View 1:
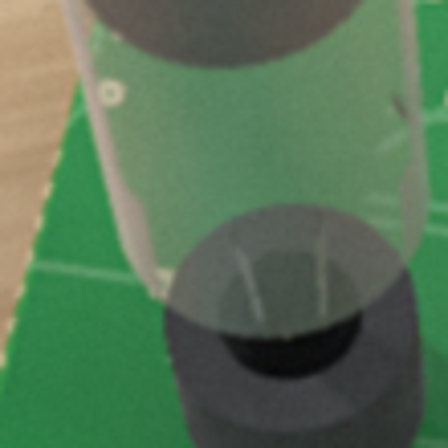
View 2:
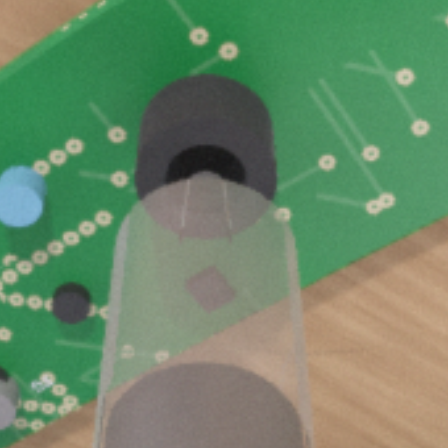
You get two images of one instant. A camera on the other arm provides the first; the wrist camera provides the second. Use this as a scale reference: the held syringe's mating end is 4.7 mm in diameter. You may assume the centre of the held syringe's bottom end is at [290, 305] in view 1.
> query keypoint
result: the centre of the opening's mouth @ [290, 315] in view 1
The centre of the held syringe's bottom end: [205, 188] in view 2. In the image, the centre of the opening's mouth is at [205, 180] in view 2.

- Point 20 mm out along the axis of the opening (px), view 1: [257, 128]
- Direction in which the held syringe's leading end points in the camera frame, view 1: [0.03, 0.49, 0.87]
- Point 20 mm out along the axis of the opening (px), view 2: [204, 298]
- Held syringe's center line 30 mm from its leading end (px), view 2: [204, 386]
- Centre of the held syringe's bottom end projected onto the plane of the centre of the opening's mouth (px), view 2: [206, 181]
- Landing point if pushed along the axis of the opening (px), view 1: [292, 316]
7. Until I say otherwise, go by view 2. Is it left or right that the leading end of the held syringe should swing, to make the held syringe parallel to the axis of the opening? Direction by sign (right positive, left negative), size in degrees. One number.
0
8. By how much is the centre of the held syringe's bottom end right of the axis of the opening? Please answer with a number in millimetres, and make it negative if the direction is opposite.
0
